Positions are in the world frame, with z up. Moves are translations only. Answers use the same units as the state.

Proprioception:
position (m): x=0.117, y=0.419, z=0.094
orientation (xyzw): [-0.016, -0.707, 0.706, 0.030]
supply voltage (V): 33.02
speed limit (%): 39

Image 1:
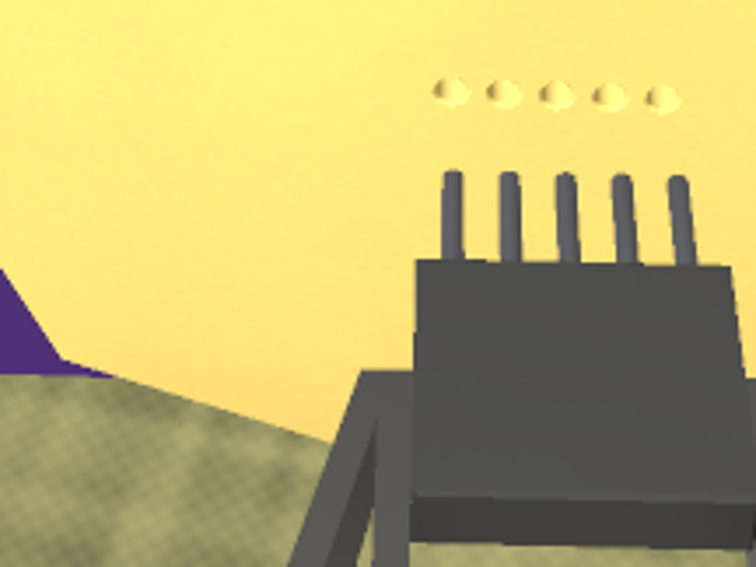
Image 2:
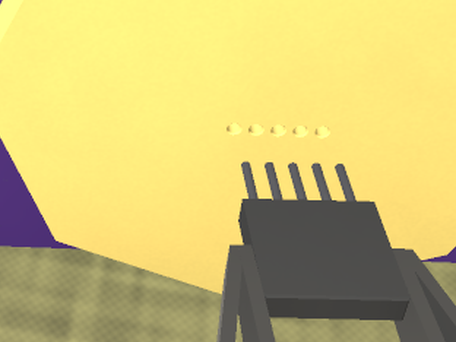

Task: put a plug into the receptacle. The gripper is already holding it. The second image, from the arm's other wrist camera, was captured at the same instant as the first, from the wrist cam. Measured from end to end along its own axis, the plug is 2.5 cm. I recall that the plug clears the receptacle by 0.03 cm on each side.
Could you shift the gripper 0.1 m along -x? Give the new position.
x=0.017, y=0.419, z=0.094
